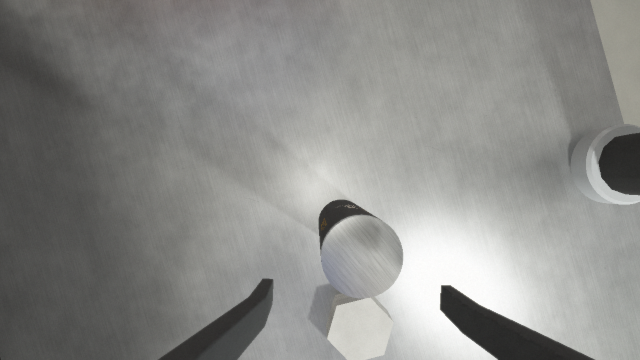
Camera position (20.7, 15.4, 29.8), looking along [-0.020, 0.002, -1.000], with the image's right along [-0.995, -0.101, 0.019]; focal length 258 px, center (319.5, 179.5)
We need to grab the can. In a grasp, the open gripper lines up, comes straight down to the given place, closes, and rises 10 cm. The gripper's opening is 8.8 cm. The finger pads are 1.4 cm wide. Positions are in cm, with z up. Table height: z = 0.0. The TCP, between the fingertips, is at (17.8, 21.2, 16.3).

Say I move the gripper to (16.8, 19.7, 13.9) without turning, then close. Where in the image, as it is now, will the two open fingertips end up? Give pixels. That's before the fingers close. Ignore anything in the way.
(299, 250) and (440, 256)

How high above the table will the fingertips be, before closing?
13.9 cm

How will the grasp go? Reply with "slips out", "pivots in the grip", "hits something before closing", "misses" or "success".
misses

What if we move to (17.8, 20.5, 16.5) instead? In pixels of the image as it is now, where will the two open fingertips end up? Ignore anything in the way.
(274, 279) and (443, 285)

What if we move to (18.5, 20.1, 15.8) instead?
(263, 264) and (424, 270)

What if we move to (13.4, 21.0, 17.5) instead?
(363, 307) and (543, 313)
